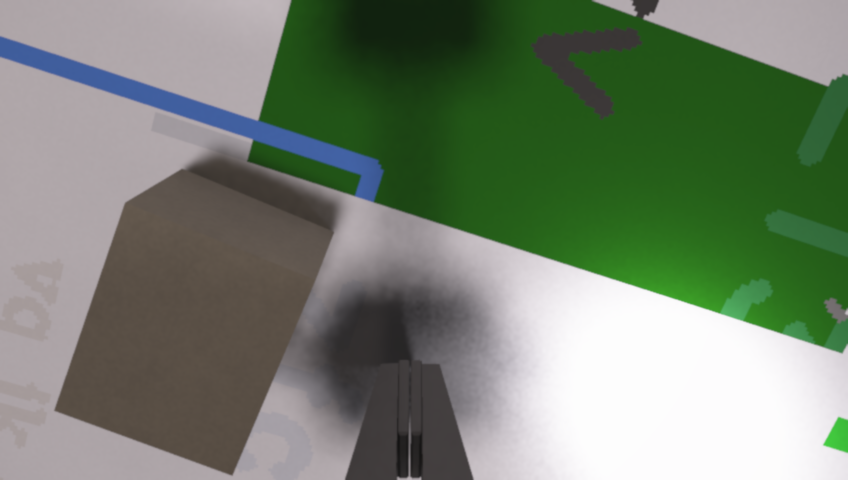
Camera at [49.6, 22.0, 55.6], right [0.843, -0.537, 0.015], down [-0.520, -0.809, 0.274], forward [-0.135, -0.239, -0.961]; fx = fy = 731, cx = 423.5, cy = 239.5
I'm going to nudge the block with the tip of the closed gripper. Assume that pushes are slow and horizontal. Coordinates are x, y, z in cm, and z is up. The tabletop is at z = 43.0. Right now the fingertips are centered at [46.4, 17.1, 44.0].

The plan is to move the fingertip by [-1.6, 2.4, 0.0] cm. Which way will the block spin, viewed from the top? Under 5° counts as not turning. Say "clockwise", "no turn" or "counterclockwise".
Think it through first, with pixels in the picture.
The push goes from [410, 383] to [255, 324].
In the picture, it goes mostly left.
The center of mass is at [205, 313]. Projected to the push's height, it's at [210, 307].
The push's line passes through the center of mass.
Pushing left, through the center of mass, slides it with almost no turn.
Answer: no turn
